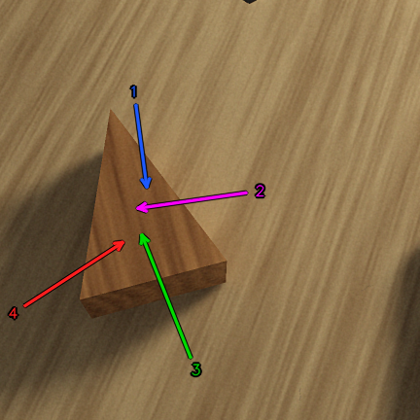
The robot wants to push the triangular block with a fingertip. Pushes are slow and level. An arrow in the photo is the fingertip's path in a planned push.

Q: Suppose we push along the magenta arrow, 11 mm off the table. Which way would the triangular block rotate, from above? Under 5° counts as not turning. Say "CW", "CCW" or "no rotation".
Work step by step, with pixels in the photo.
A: The push goes from (246, 192) to (138, 208).
In the photo, it goes mostly left.
The center of mass is at (141, 231).
The push's line passes above the center of mass.
Pushing left, above the center of mass, turns it counterclockwise.
Answer: CCW
